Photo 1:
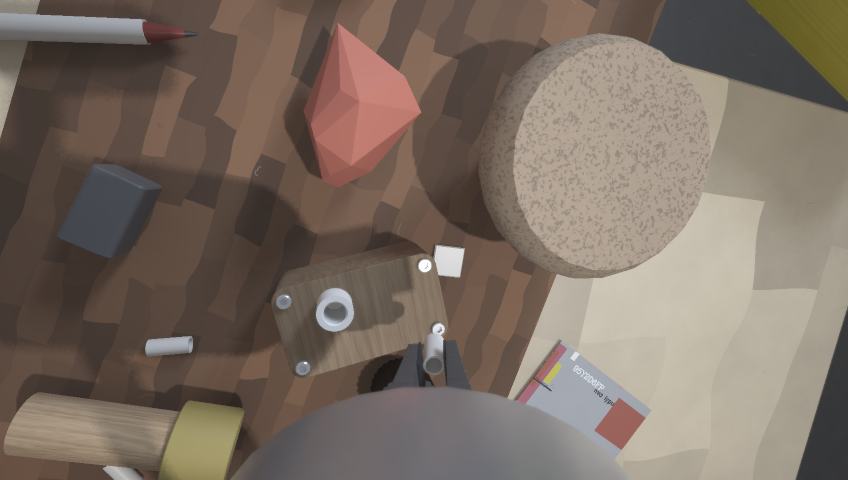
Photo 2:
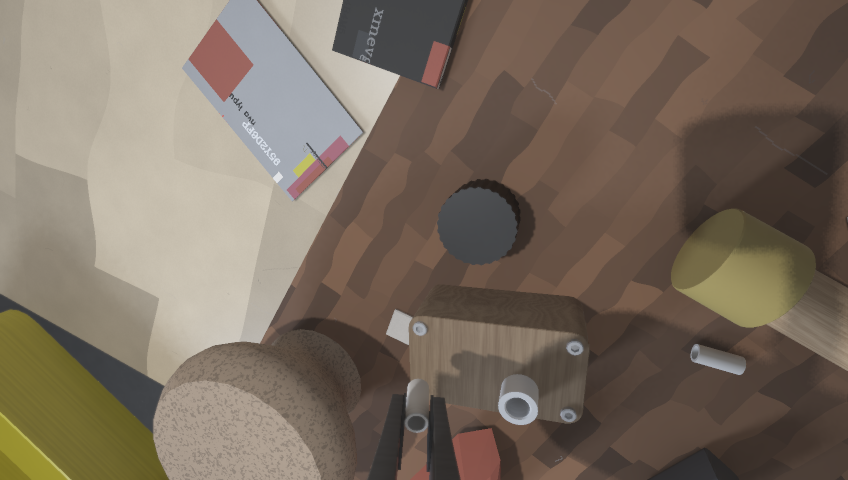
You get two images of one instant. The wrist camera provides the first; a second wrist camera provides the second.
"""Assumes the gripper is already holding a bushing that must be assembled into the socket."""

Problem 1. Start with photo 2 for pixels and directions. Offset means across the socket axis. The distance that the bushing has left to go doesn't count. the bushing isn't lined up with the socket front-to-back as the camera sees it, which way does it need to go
back, away from the camera
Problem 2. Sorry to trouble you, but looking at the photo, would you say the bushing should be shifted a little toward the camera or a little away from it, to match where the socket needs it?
away
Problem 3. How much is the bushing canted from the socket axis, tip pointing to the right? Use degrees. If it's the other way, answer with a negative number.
-14
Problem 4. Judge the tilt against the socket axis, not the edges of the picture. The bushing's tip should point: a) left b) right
b
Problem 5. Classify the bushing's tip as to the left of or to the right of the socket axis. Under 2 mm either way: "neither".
Left
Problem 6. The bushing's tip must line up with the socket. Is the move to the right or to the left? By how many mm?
Right, 37 mm
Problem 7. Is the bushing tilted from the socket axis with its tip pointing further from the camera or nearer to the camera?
Further
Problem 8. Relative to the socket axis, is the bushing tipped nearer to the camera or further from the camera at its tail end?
Nearer
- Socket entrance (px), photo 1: (335, 313)
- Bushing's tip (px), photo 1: (434, 342)
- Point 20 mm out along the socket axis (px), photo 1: (336, 331)
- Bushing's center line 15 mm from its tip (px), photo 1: (434, 361)
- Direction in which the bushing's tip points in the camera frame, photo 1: [0.03, -0.21, 0.98]
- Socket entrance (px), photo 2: (517, 408)
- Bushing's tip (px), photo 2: (418, 387)
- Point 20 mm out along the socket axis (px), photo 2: (513, 446)
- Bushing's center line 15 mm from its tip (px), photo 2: (416, 416)
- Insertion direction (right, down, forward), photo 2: [0.27, -0.29, 0.92]
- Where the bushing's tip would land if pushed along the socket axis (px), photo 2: (431, 360)
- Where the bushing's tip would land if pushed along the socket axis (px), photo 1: (424, 326)
